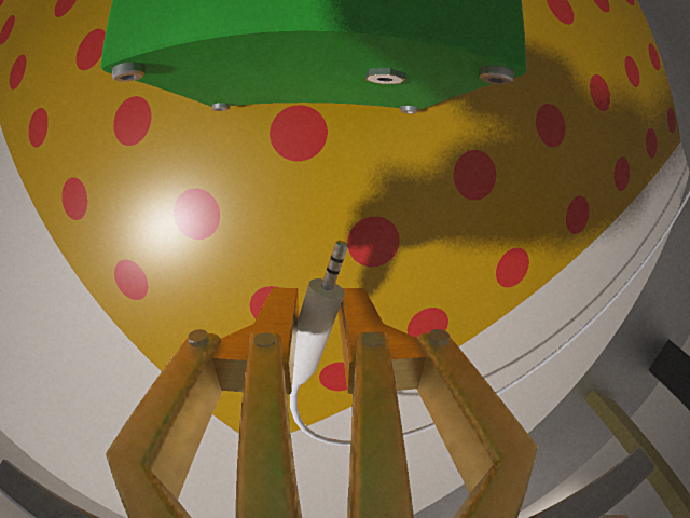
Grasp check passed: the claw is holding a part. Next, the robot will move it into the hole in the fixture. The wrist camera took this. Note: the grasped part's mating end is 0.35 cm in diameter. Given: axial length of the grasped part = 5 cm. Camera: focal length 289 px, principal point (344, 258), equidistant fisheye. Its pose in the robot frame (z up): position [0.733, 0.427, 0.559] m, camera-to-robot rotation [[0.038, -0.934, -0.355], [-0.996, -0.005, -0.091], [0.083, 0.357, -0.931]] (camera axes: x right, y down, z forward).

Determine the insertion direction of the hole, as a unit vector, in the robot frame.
[1.00, 0.00, 0.00]
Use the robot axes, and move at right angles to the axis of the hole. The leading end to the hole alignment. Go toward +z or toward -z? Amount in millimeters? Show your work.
Move to the right ≈ 8.4 mm, along [0.00, -0.99, 0.15]
Move further from the camera ≈ -4.2 mm, along [0.00, -0.15, -0.99]
z: 8.4 × 0.15 + -4.2 × -0.99 = 5.4 mm
Answer: 5.4 mm +z
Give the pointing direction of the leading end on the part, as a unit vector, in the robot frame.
[0.96, -0.27, 0.03]
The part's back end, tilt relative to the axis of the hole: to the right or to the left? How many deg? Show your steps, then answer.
Leading end at (342, 242)
50 mm back along its center line: (297, 376)
If it were straight, that would be at (337, 383)
The difference has a component of 40.3 px to the left
At about 2.91 px/mm, that's 40.3 / 2.91 = 13.8 mm
Its back end leans asin(13.8 / 50) = 16° that way, so its leading end points to the right
Answer: 16° left
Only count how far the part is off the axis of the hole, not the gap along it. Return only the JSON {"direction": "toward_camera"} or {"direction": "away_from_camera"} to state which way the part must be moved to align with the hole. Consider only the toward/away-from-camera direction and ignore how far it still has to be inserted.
{"direction": "toward_camera"}
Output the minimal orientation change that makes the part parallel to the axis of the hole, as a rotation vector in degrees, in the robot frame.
[0, 2, 16]
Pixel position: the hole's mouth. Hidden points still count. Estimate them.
(385, 79)
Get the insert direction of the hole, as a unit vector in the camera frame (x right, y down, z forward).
[0.04, -0.93, -0.35]
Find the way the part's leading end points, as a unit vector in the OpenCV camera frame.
[0.31, -0.89, -0.34]
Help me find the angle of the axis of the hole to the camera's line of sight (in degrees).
75
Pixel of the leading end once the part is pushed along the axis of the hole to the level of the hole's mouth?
(348, 81)
